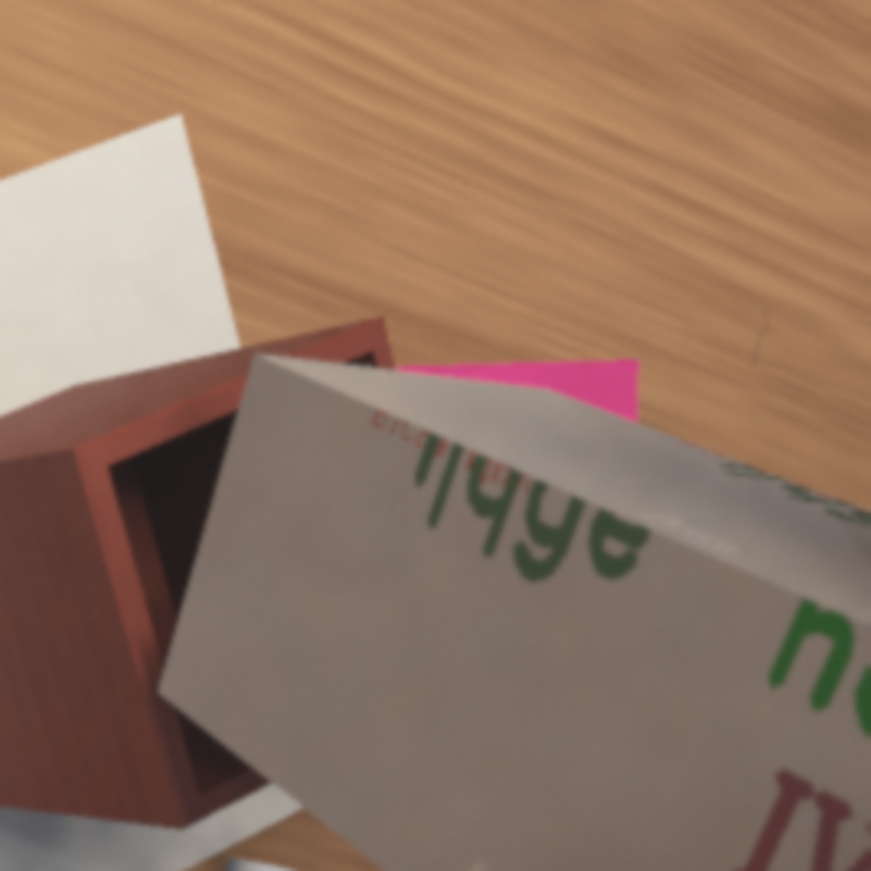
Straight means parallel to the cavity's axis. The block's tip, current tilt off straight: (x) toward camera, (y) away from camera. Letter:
y
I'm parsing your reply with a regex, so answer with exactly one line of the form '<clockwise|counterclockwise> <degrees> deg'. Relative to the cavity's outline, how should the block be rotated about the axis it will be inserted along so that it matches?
counterclockwise 24 deg
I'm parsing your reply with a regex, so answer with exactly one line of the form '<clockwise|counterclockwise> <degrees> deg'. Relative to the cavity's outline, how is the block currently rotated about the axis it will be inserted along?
clockwise 24 deg
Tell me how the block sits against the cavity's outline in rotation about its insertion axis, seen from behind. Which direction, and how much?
Clockwise, 24 degrees
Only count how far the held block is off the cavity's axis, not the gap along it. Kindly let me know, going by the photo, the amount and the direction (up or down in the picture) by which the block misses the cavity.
Up, 2.1 mm
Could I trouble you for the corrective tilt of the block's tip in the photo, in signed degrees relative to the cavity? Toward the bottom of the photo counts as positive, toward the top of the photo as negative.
+20°
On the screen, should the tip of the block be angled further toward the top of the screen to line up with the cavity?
No
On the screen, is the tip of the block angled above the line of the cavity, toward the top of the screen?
Yes
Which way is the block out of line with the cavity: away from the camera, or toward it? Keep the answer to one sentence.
It is out of line toward the camera.
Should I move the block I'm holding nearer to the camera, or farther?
I should move it farther.
